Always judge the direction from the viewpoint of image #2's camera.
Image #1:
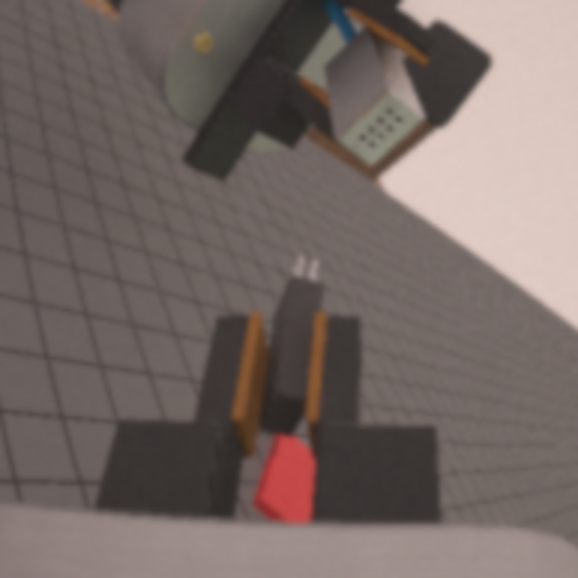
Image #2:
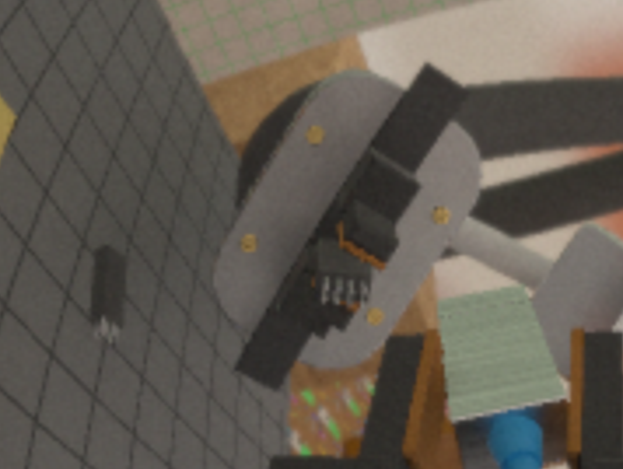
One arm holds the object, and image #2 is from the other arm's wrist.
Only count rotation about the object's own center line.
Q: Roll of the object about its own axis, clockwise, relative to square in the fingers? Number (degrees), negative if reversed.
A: -23
